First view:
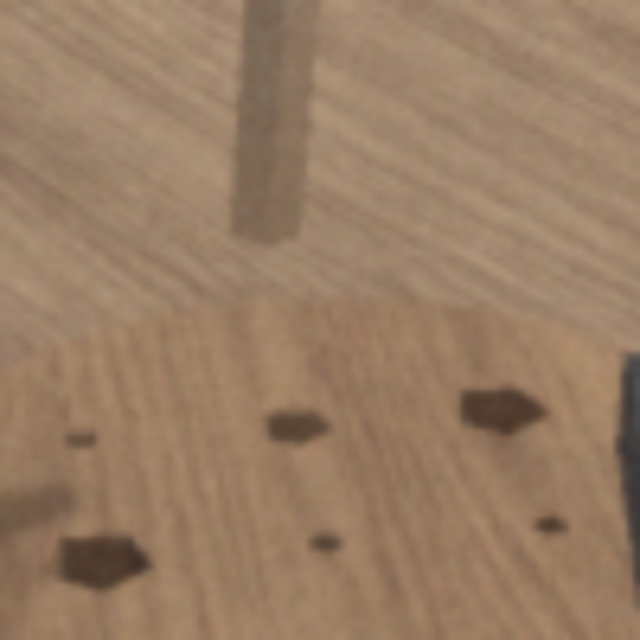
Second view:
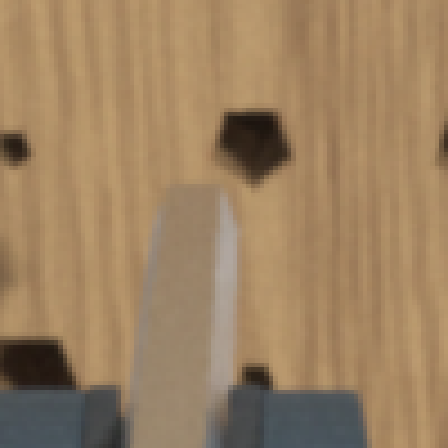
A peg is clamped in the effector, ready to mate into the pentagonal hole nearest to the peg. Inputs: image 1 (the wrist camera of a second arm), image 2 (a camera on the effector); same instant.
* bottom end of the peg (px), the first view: (264, 227)
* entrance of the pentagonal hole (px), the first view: (292, 425)
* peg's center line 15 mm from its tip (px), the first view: (272, 108)
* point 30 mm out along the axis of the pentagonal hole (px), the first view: (293, 190)
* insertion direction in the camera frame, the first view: [-0.01, 0.85, 0.53]
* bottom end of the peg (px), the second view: (195, 218)
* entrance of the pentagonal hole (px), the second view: (249, 146)
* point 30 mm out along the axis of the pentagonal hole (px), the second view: (228, 217)
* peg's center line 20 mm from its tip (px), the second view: (186, 303)
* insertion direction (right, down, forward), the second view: [0.05, -0.37, 0.93]
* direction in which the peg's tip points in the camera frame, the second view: [0.00, -0.47, 0.88]
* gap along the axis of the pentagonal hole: 26.2 mm
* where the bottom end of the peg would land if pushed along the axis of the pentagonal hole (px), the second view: (217, 157)
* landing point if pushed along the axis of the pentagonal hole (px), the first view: (265, 431)
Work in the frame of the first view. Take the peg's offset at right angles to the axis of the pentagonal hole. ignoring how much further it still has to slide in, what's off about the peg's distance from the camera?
it's too close
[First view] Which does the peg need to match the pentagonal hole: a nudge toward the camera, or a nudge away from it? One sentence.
It needs a nudge away from the camera.
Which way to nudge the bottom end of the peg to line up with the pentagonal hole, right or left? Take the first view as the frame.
right
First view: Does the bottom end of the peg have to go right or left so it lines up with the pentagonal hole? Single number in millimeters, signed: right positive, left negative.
+3.2
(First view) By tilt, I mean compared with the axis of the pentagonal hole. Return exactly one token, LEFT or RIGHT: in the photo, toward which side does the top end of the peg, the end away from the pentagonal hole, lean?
RIGHT
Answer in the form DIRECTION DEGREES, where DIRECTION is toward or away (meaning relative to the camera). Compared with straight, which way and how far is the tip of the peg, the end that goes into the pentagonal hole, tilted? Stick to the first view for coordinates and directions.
away 6
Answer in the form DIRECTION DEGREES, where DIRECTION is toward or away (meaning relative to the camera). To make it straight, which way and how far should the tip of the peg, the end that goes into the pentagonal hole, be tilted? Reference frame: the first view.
toward 6
